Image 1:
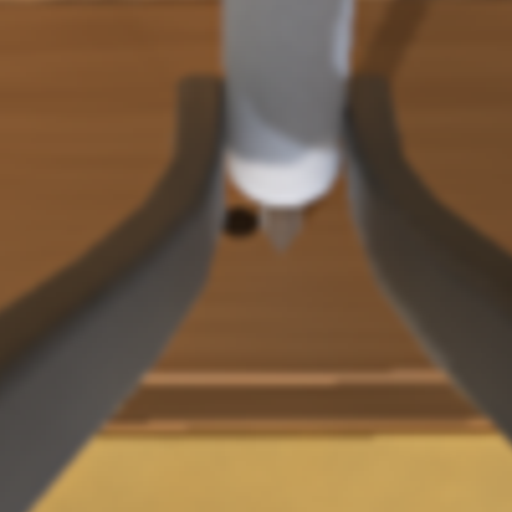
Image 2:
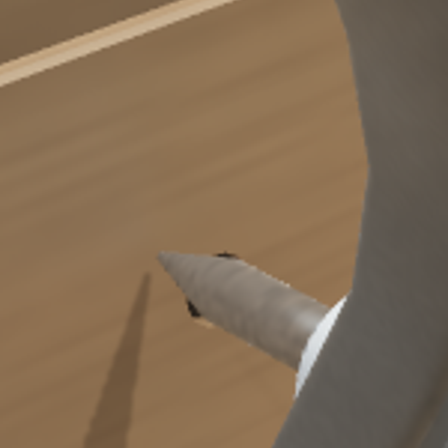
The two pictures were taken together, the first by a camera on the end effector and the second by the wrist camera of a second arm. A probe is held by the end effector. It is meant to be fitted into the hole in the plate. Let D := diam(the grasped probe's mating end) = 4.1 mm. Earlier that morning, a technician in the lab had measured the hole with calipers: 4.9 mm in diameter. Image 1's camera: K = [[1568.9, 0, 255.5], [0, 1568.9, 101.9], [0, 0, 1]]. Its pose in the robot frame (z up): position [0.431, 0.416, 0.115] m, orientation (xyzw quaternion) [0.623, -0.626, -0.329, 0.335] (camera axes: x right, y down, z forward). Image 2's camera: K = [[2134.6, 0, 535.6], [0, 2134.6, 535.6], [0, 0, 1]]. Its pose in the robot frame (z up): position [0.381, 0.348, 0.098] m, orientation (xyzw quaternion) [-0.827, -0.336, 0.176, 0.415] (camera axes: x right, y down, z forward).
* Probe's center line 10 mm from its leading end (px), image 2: [267, 314]
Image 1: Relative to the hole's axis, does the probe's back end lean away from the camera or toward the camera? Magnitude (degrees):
0°
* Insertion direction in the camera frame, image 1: [0.00, 0.56, 0.83]
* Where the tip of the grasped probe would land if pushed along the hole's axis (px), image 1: [280, 254]
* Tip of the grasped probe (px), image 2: [160, 256]
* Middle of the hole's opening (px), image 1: [238, 218]
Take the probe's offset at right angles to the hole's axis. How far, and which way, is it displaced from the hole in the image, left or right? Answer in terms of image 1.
4.5 mm right
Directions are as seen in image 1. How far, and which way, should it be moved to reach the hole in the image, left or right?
4.5 mm left
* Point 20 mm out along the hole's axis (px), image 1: [237, 115]
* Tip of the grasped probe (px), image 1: [280, 251]
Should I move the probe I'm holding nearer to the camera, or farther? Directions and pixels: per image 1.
I should move it farther.
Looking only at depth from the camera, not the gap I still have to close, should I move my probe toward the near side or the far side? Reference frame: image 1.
Toward the far side.
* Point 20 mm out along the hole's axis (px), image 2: [436, 409]
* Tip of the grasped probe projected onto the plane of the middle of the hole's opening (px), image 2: [153, 252]
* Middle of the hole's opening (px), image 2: [218, 290]
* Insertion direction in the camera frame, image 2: [-0.71, -0.41, 0.57]
